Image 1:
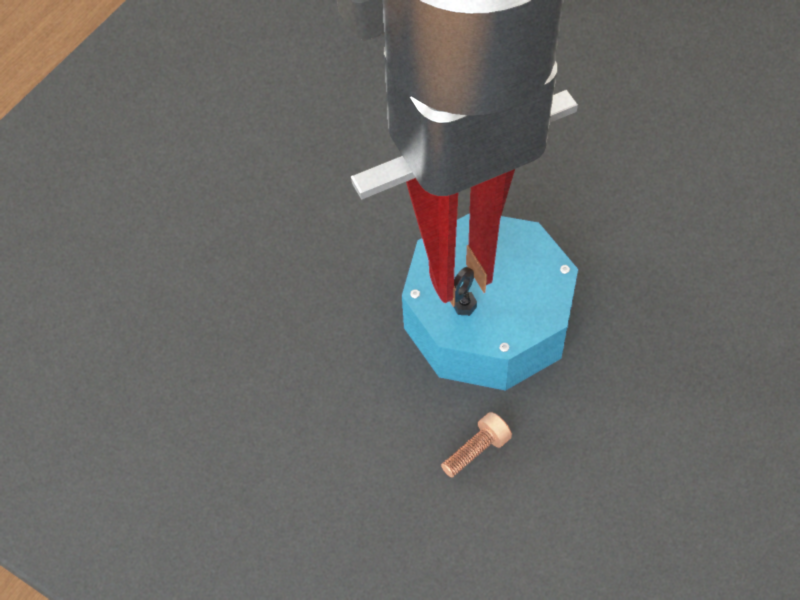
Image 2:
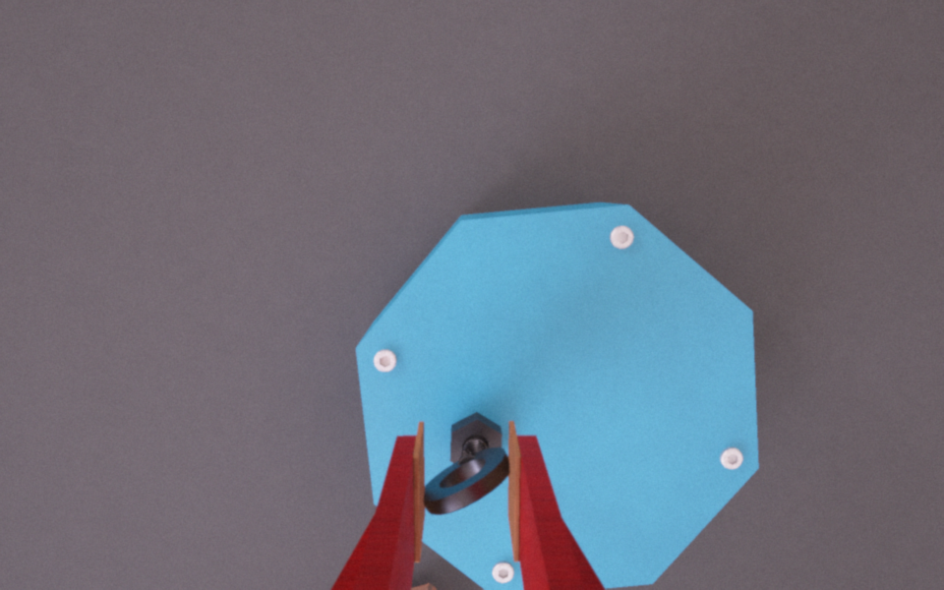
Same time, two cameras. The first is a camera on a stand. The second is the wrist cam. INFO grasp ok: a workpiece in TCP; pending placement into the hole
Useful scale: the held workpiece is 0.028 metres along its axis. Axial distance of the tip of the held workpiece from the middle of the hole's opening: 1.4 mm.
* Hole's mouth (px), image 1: (464, 300)
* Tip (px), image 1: (464, 299)
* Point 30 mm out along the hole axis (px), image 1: (465, 271)
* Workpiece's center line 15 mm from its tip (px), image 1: (462, 287)
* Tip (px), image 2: (475, 450)
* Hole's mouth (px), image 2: (476, 448)
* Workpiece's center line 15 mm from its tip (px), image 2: (468, 474)
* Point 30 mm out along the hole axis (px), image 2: (478, 500)
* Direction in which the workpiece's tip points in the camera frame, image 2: [0.12, -0.15, 0.98]
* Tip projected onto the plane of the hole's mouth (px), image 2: (475, 448)
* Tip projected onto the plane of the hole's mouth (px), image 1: (464, 300)
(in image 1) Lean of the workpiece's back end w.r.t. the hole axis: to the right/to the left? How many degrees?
6° left
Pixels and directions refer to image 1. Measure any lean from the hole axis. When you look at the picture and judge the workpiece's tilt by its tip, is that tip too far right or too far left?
The tip is too far right.
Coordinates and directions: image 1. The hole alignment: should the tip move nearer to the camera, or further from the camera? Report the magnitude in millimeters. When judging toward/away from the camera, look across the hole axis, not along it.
0.1 mm further
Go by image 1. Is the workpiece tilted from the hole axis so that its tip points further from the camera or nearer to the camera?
Further
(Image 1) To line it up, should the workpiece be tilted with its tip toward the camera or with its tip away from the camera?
Tilt it 4° with its tip toward the camera.
